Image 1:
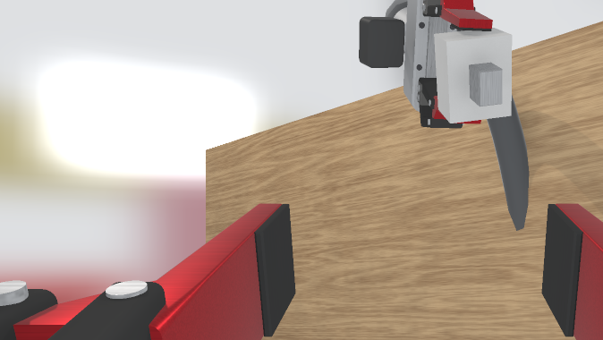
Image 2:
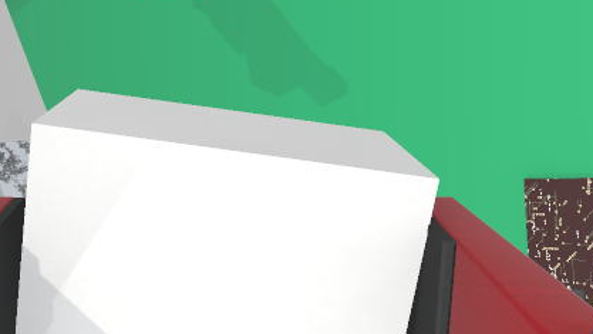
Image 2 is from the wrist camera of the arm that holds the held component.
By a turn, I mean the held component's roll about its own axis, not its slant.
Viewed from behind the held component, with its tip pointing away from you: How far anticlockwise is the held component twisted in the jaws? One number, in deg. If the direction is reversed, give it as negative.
-8

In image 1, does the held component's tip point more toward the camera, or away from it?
Toward

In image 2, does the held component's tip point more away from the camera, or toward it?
Away

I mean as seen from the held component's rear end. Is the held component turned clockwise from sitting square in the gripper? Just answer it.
Yes
